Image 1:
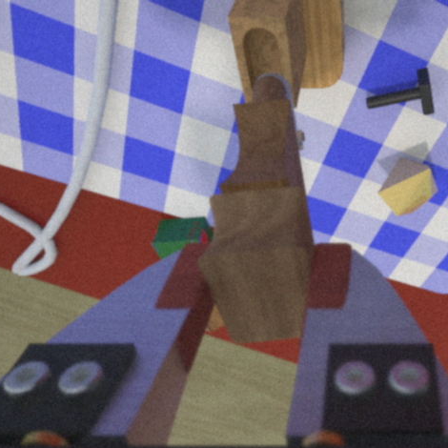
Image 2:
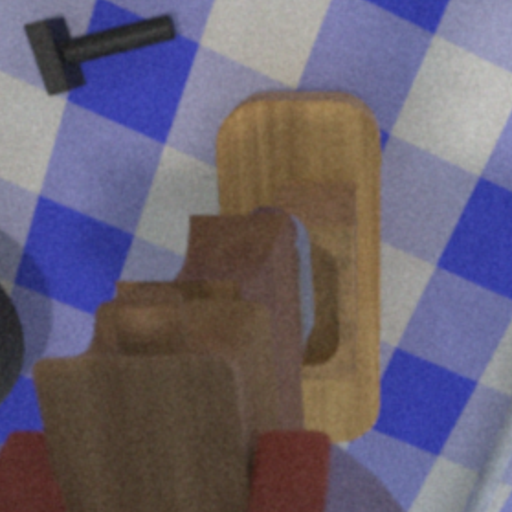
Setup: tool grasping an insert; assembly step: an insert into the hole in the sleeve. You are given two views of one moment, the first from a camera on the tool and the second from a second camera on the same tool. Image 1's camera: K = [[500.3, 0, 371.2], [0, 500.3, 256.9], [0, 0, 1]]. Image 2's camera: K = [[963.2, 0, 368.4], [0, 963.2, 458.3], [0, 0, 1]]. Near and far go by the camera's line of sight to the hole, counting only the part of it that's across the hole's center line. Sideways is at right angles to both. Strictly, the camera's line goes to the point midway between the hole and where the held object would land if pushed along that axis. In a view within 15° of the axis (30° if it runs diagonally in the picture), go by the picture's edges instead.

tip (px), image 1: (276, 106)
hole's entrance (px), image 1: (264, 66)
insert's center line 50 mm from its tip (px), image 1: (270, 211)
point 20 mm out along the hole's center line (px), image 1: (254, 99)
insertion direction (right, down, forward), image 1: [0.00, -0.74, 0.68]
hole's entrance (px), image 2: (309, 306)
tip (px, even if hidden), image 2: (282, 277)
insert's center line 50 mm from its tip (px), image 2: (214, 387)
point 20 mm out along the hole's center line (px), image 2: (303, 342)
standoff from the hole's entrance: 1.0 cm
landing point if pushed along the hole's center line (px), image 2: (286, 262)
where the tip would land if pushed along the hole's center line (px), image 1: (280, 90)
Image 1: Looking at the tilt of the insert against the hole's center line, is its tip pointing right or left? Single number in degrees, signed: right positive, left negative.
-5
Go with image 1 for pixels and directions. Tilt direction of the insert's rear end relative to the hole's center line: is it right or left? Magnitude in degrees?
right, 5°
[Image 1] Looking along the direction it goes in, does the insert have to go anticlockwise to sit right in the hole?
No
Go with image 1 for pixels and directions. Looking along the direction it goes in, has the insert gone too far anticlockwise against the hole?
Yes
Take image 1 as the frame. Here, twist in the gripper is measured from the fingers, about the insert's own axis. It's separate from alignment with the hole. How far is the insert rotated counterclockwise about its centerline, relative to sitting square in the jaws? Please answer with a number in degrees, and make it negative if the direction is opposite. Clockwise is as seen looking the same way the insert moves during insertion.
+2
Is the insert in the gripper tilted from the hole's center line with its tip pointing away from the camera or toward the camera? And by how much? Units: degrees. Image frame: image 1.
away, 3°
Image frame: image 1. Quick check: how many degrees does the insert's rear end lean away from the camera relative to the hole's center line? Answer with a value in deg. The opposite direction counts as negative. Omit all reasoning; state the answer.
-3
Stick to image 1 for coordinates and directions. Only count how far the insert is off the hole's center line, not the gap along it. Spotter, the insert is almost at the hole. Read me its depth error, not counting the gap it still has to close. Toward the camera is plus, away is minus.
-6 mm
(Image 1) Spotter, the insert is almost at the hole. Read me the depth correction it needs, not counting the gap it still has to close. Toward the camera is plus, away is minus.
+6 mm
